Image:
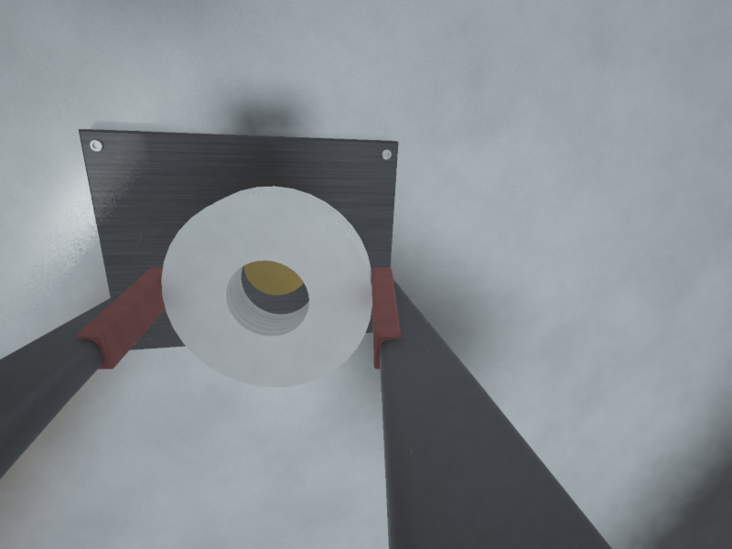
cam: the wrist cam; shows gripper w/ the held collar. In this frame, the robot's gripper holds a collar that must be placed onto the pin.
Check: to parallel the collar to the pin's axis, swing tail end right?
yes
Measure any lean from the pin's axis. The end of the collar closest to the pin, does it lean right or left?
It leans right.
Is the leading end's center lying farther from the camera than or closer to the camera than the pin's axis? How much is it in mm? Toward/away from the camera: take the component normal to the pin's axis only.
2.1 mm farther
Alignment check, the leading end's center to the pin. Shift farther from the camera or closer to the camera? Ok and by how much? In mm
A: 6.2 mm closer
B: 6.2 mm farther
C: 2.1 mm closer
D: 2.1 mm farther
C
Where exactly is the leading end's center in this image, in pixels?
(278, 280)
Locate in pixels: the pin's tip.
(277, 265)
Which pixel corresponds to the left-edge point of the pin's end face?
(243, 266)
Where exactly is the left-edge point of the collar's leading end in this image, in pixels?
(184, 278)
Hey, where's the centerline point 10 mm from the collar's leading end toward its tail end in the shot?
(270, 294)
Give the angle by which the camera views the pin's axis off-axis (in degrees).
19
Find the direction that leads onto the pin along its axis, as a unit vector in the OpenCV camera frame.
[-0.22, -0.34, 0.91]
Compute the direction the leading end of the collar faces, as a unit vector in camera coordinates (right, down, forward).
[0.00, -0.35, 0.94]
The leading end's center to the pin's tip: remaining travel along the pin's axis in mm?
8.1 mm
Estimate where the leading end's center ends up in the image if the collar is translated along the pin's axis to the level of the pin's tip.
(277, 271)
